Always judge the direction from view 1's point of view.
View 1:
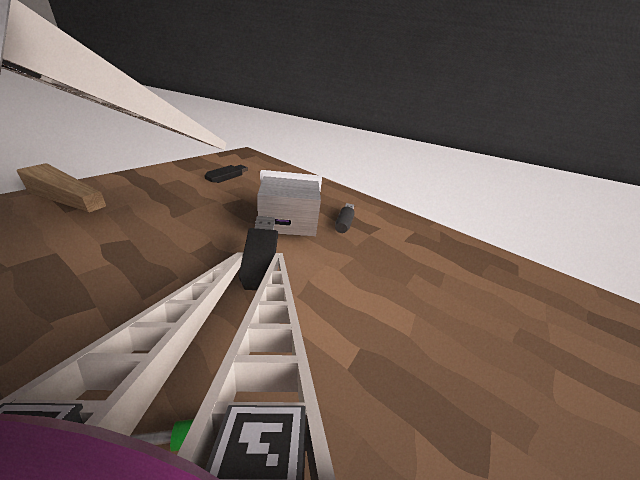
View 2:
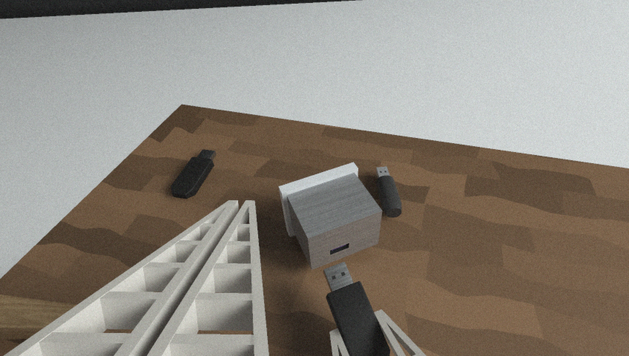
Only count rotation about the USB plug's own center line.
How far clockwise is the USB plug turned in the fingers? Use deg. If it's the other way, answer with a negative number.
6.7
